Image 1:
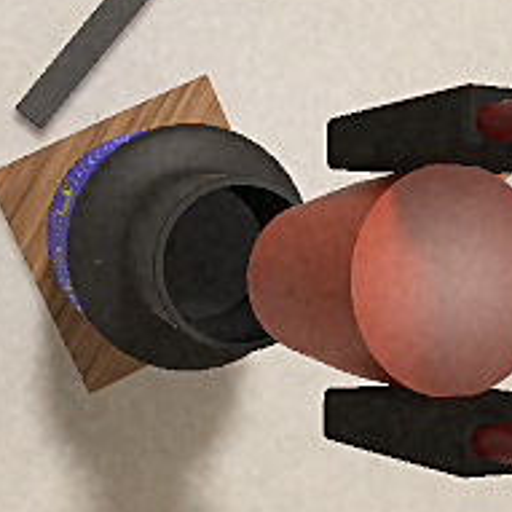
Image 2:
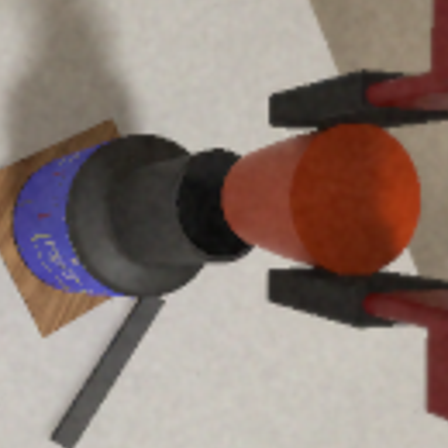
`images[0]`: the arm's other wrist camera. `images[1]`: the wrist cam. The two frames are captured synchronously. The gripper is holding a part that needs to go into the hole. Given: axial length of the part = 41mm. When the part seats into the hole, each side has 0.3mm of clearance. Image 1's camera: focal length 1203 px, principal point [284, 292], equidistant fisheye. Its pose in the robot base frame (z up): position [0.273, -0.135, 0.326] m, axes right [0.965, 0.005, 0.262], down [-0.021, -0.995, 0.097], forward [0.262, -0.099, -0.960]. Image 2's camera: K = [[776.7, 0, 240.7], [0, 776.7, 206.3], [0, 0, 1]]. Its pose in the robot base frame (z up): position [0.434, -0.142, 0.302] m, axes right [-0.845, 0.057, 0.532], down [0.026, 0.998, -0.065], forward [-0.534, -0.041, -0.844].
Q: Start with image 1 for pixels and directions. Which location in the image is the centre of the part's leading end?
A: [317, 278]

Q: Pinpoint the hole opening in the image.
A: [241, 264]

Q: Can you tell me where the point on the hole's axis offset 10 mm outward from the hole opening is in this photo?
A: [254, 268]

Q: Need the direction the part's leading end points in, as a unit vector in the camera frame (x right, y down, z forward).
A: [-0.40, -0.02, 0.92]

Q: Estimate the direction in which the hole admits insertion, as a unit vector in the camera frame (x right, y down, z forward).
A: [-0.26, -0.10, 0.96]

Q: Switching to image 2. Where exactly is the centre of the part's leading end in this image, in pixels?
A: [267, 198]

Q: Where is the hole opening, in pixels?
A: [222, 205]

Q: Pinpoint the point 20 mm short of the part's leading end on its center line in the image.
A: [306, 198]

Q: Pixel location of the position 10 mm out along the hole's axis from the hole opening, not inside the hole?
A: [241, 203]

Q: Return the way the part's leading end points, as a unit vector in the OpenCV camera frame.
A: [-0.40, -0.02, 0.92]

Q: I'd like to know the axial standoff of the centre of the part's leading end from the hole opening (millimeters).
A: 30.3 mm

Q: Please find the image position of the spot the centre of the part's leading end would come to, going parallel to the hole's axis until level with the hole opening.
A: [206, 206]

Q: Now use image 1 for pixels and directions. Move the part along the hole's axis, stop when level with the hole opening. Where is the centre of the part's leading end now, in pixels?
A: [269, 264]

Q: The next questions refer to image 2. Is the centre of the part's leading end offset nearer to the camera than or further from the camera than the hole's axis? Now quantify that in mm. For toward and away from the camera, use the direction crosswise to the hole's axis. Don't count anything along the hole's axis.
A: Nearer, 5.2 mm

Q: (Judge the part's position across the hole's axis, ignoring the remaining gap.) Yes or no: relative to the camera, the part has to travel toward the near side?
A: No

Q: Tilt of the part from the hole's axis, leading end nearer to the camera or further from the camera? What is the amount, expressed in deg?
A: Further, 9°

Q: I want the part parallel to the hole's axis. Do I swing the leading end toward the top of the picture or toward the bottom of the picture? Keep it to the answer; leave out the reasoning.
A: Down

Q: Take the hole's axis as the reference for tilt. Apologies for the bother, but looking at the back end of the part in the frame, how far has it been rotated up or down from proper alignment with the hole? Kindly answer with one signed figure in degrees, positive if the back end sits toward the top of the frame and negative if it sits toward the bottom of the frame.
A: -4°
